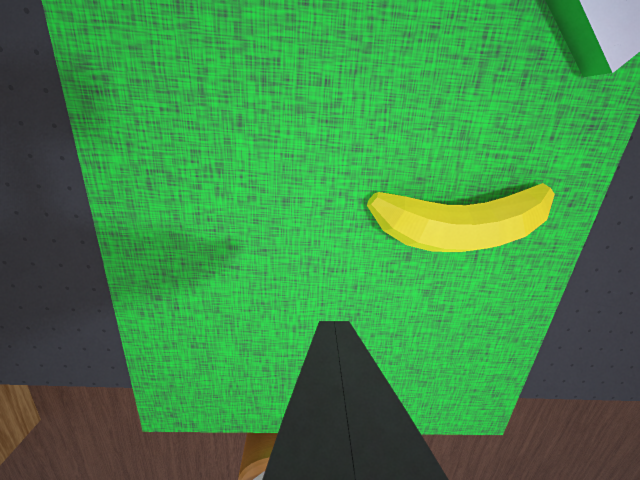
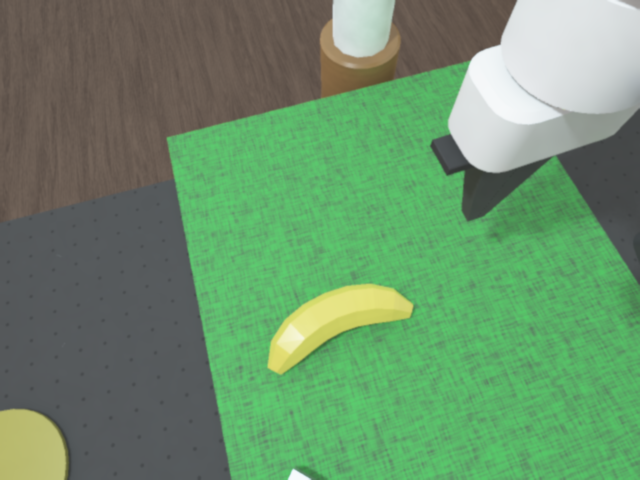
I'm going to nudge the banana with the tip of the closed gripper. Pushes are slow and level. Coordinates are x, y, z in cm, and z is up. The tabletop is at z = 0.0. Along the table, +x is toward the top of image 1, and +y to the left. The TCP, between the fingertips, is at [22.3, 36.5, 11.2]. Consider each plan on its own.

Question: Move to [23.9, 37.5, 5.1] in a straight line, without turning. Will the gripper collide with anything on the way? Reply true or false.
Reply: false

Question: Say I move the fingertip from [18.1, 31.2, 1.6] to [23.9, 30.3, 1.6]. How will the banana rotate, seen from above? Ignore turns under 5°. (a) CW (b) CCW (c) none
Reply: a

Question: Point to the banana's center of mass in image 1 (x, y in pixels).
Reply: [462, 222]
